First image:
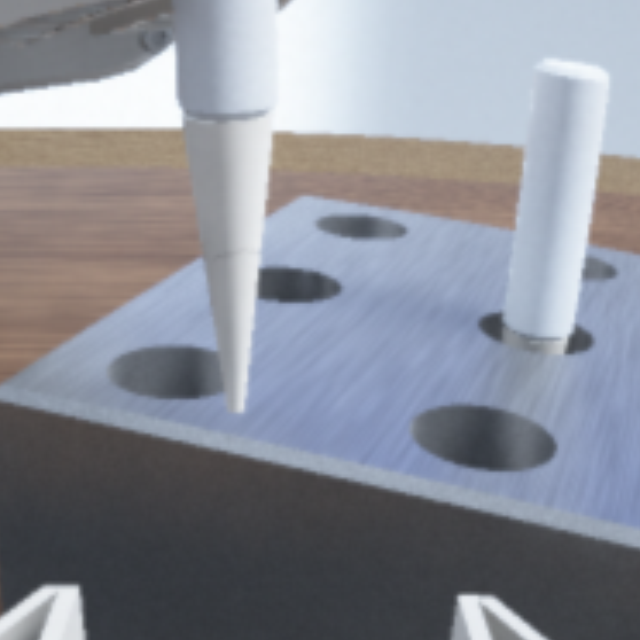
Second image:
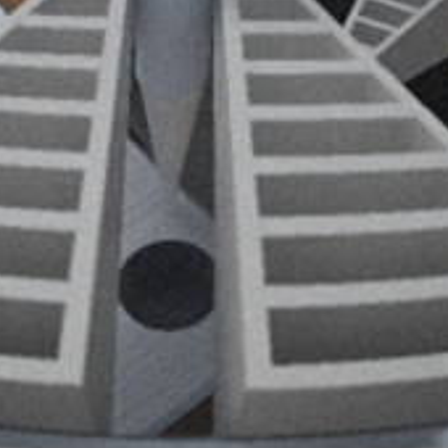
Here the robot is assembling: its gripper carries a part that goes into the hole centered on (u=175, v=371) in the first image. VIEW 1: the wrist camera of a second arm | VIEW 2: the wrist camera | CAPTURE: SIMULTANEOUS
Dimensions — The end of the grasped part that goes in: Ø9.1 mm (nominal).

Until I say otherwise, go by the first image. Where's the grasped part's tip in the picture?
[235, 409]
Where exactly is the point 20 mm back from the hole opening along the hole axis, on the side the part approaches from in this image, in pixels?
[179, 209]
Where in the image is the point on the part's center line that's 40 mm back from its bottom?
[226, 37]
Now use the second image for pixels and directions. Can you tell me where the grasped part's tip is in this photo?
[169, 197]
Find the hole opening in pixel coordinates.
[169, 284]
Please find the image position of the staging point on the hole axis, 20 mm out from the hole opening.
[160, 224]
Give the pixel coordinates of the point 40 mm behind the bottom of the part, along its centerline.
[173, 37]
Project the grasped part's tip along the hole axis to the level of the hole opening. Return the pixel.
[169, 202]
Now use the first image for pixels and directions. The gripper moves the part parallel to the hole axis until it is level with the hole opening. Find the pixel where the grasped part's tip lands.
[234, 423]
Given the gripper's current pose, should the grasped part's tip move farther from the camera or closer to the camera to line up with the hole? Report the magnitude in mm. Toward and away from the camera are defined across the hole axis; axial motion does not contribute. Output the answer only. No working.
farther, 14 mm
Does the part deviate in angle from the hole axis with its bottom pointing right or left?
right
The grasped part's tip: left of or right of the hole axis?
right
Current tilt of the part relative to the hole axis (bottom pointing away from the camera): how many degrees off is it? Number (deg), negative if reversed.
2
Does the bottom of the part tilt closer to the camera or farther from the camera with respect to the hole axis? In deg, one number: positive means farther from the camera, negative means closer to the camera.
2
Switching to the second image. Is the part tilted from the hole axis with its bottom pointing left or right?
left
